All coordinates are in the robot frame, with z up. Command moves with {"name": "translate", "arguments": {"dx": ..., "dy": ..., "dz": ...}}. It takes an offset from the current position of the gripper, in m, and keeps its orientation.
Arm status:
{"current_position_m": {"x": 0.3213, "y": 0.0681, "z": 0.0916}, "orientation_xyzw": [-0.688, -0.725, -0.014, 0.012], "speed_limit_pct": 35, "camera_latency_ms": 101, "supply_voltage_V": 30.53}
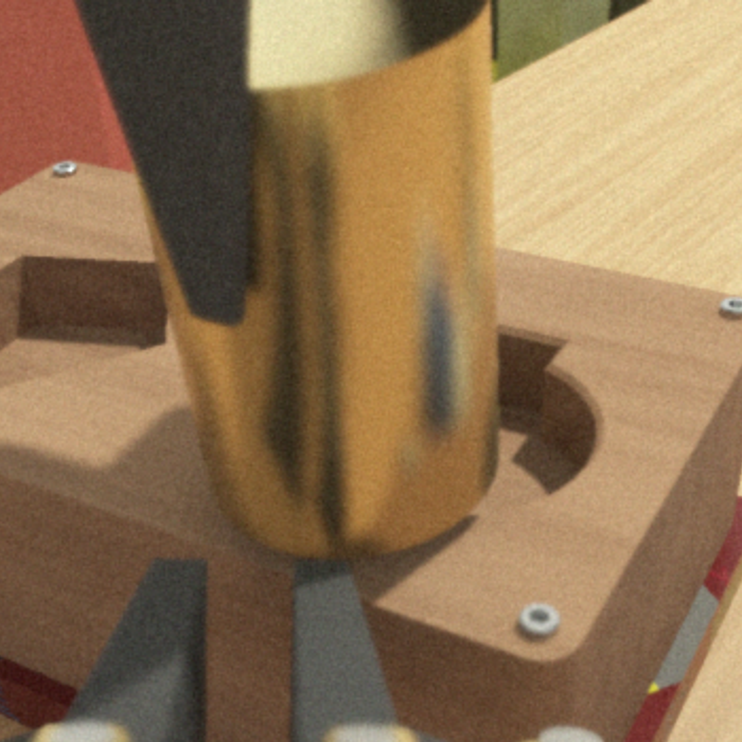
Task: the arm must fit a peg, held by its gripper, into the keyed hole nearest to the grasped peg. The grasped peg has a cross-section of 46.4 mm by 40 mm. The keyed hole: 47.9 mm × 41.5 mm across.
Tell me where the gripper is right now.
{"x": 0.3213, "y": 0.0681, "z": 0.0916}

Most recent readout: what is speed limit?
35%

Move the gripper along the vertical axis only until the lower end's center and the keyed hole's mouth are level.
{"name": "translate", "arguments": {"dx": 0.0000, "dy": 0.0000, "dz": -0.0032}}
